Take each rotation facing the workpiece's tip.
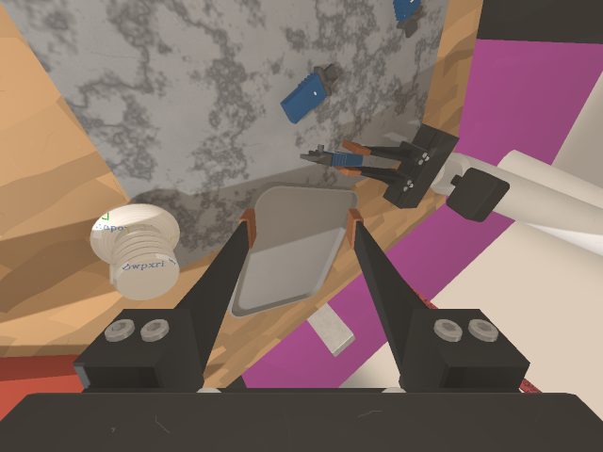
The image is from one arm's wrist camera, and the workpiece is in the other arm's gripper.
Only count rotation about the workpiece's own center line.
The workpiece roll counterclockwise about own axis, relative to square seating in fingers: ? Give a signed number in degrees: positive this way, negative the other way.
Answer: 15
